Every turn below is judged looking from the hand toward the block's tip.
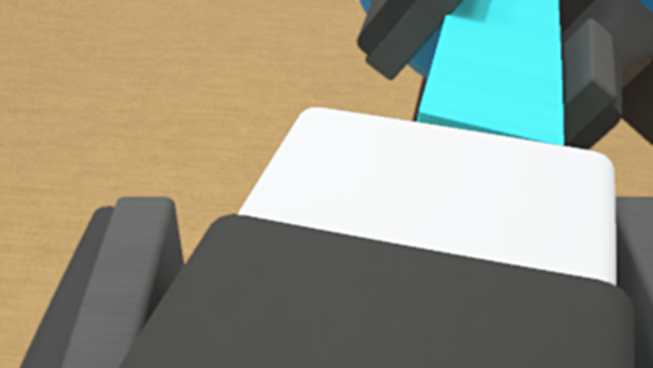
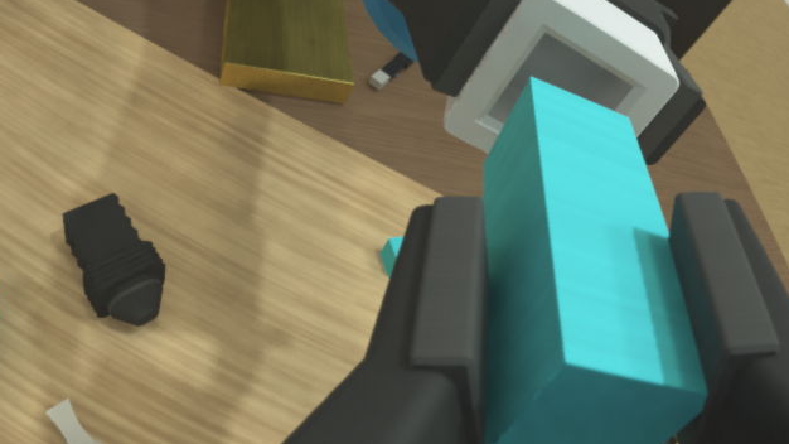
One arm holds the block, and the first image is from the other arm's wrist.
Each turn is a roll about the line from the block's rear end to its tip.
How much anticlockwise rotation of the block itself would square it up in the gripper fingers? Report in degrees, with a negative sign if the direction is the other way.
+27
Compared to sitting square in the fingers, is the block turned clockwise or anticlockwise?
Clockwise
